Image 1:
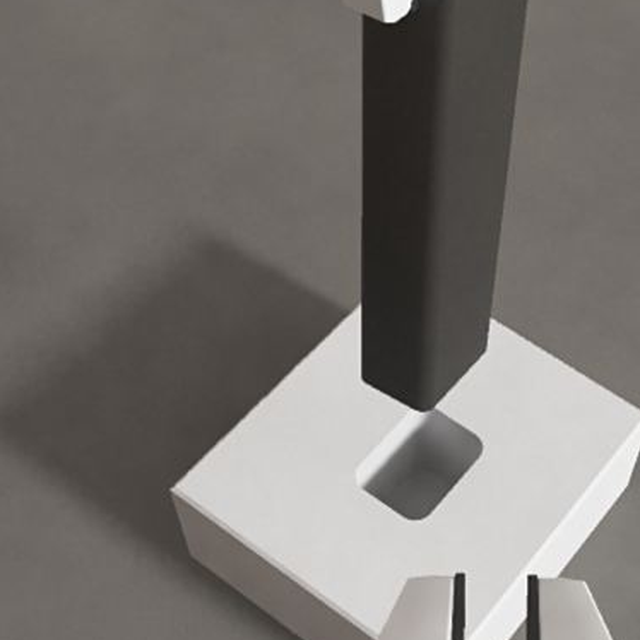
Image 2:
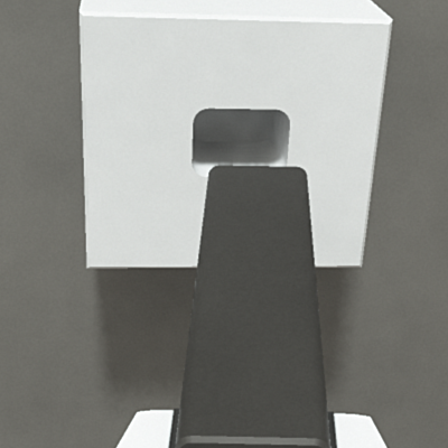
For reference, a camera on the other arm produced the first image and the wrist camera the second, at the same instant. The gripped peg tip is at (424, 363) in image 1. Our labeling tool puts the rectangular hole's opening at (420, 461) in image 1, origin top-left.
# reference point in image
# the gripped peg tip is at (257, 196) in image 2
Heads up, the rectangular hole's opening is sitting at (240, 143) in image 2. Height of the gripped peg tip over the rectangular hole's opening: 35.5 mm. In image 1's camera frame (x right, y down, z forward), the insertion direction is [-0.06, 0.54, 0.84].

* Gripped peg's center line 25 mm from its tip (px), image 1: (431, 262)
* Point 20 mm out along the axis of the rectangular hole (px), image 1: (422, 409)
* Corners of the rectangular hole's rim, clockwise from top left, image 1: (421, 398), (491, 444), (418, 528), (347, 478)
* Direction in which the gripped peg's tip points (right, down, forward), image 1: [-0.07, 0.65, 0.75]
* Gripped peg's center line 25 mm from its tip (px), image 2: (256, 251)
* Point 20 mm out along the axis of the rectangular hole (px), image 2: (249, 171)
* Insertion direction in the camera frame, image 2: [-0.11, -0.47, 0.88]
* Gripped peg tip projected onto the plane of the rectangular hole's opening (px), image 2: (240, 143)
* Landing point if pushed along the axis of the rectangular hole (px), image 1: (420, 461)
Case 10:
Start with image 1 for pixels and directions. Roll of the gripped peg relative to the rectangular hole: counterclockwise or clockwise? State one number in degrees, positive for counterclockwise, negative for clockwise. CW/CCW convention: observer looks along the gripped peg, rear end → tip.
3
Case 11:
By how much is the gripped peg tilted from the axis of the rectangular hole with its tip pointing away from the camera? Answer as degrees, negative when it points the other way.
-8
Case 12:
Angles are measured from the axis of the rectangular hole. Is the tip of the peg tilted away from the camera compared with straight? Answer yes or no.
no
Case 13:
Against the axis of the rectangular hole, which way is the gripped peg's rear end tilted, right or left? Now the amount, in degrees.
1 deg right
